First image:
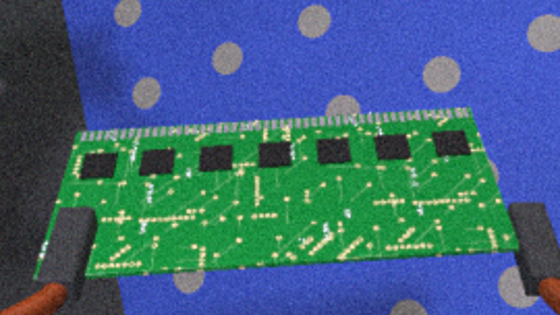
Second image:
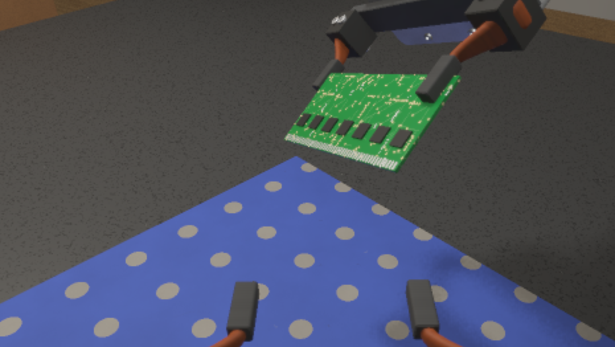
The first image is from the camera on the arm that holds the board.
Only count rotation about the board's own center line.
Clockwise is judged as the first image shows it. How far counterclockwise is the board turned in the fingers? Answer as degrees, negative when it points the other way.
2
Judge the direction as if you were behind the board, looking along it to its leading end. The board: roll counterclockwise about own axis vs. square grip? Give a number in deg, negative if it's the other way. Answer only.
2
